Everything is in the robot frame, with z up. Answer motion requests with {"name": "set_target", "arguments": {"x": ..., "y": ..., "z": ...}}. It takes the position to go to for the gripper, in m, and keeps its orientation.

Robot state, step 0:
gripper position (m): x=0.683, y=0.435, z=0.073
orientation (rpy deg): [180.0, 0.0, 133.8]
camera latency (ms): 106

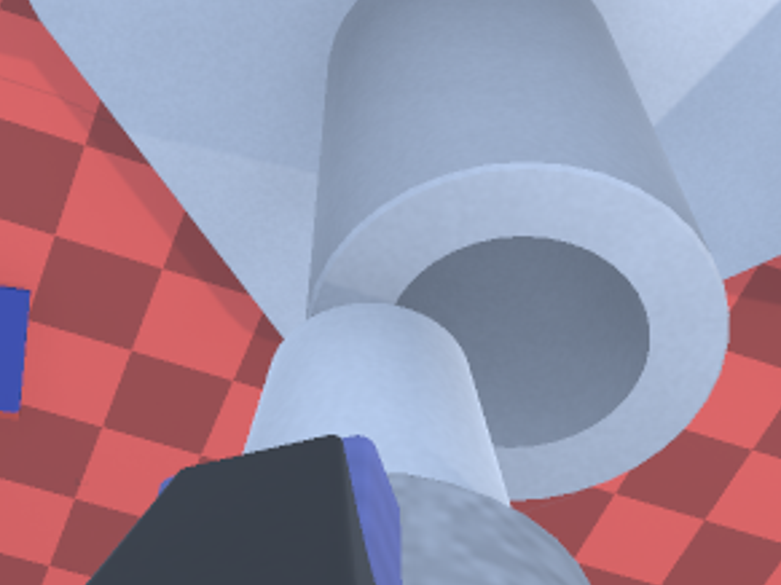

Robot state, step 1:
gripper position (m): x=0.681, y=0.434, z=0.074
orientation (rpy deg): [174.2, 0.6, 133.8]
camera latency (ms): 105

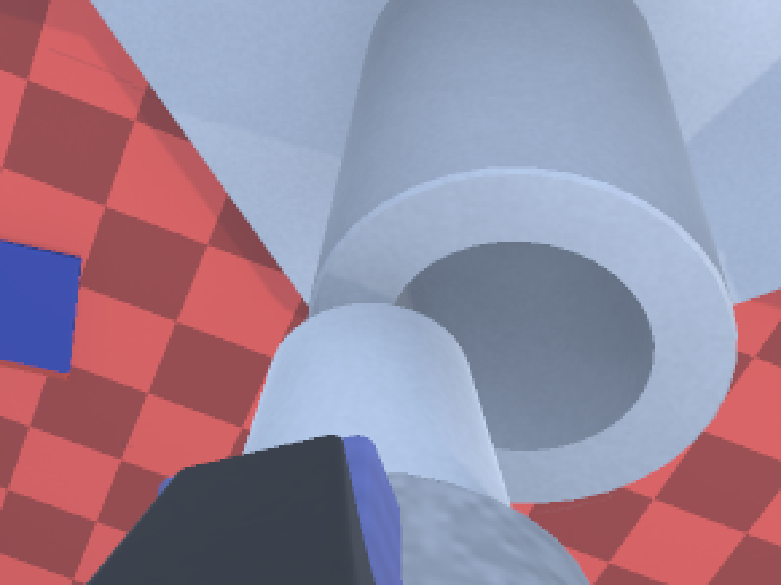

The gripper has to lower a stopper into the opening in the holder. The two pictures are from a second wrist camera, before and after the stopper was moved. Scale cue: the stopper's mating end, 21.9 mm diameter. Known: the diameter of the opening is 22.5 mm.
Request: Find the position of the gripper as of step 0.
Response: x=0.683, y=0.435, z=0.073
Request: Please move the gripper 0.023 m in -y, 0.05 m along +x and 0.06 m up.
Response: {"name": "set_target", "arguments": {"x": 0.731, "y": 0.411, "z": 0.134}}
